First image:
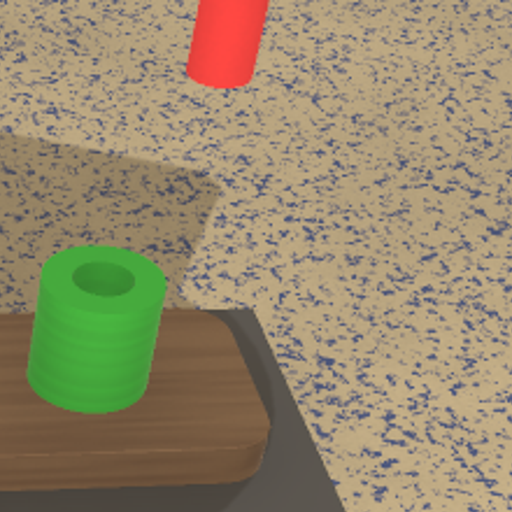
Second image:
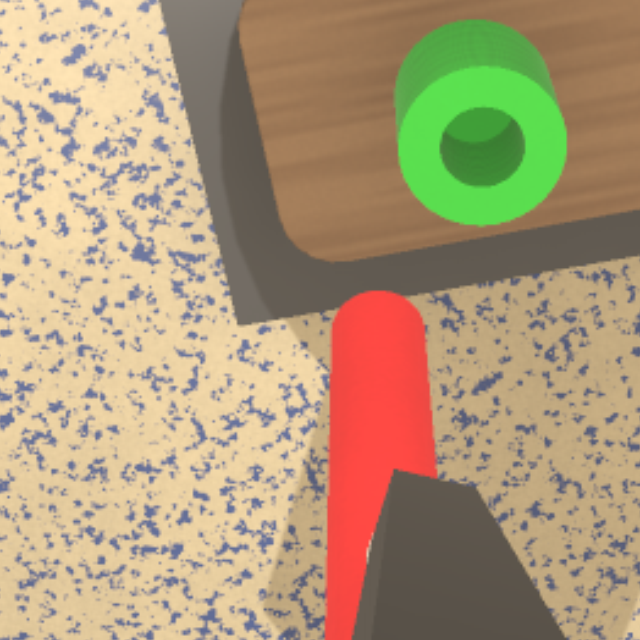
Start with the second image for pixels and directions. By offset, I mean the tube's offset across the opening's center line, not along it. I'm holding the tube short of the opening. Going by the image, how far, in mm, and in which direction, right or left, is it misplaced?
12.8 mm, left
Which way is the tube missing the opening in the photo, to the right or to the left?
It's missing it to the left.
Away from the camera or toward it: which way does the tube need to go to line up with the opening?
toward
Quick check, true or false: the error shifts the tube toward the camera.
False
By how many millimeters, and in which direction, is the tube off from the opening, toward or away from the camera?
7.3 mm away from the camera
